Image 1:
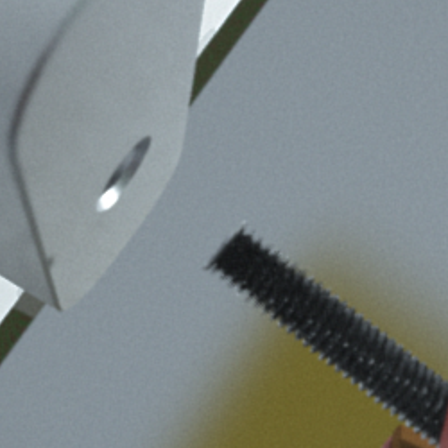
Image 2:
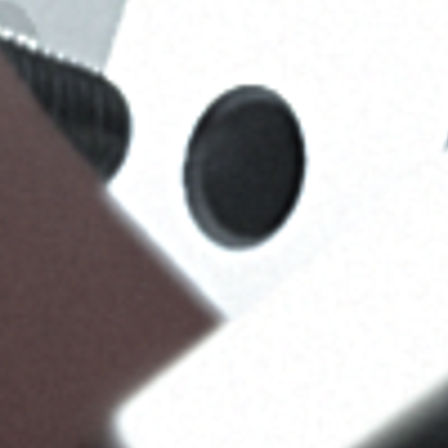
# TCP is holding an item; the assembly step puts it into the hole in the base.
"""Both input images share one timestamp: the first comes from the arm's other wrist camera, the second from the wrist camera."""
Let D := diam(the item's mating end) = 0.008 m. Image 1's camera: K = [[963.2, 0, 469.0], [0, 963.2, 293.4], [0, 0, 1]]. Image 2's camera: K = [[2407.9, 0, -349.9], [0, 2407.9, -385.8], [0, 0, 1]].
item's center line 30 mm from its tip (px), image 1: (412, 392)
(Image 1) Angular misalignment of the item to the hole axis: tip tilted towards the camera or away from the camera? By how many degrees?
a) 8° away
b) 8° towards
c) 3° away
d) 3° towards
d
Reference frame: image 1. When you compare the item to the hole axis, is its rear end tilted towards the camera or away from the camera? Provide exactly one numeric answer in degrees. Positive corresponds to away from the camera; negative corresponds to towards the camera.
3
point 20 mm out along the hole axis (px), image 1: (267, 266)
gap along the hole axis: 14.1 mm
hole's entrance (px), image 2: (243, 165)
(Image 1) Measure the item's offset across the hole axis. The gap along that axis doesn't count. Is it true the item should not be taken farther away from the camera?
No
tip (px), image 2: (88, 136)
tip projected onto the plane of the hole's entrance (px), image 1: (119, 178)
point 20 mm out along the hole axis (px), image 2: (9, 101)
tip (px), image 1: (222, 243)
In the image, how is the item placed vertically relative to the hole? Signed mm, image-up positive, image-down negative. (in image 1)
-0.7 mm
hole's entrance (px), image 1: (124, 173)
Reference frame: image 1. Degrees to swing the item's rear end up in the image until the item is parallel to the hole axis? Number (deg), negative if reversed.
5
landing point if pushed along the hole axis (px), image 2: (250, 180)
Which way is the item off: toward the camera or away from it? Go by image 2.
Toward the camera, 0.9 mm.
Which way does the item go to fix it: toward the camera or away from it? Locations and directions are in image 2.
Away from the camera, 0.9 mm.
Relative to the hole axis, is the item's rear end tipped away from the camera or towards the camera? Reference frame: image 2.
towards
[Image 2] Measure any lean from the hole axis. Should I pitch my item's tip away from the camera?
No.
